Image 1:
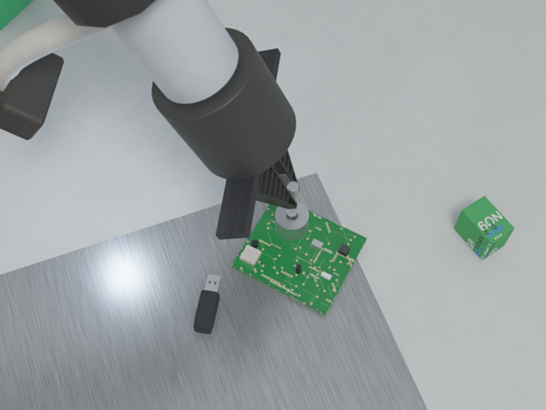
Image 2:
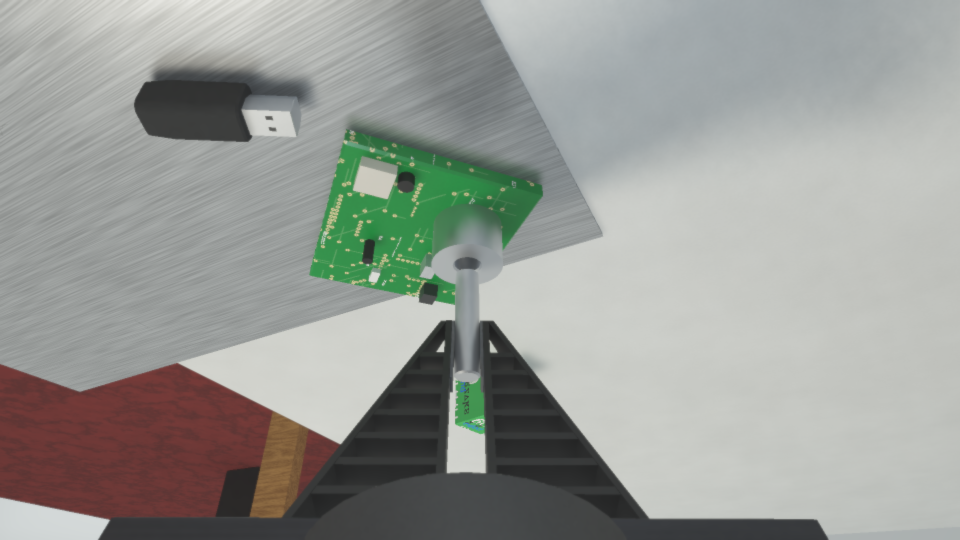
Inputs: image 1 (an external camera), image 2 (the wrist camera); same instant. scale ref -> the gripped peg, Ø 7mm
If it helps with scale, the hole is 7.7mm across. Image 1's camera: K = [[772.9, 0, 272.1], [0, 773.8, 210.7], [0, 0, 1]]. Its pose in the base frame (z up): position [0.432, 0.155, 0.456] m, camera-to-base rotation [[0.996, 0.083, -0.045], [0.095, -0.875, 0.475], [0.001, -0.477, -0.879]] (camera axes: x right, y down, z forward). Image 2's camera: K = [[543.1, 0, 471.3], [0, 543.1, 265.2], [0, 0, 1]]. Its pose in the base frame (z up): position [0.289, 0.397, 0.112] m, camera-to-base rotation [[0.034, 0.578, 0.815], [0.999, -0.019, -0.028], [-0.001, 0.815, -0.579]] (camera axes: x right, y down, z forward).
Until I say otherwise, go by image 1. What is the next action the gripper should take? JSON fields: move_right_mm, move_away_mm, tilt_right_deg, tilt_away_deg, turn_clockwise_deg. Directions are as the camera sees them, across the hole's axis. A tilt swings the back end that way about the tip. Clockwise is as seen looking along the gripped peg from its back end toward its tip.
{"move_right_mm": 0.2, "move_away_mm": 0.0, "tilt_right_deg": 0, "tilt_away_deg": 0, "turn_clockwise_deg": 0}
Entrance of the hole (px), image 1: (292, 214)
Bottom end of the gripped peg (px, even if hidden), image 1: (291, 212)
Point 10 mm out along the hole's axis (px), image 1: (292, 207)
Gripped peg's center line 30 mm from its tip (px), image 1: (292, 188)
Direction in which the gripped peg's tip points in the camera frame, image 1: [0.00, 0.48, 0.88]
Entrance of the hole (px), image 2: (467, 265)
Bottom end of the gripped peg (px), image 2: (467, 274)
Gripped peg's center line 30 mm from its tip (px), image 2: (467, 367)
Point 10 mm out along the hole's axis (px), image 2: (467, 293)
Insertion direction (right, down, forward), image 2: [0.00, -0.82, 0.58]
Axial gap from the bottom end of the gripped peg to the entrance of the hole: 3.3 mm
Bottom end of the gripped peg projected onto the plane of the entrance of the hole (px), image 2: (467, 265)
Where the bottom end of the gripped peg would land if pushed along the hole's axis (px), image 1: (291, 214)
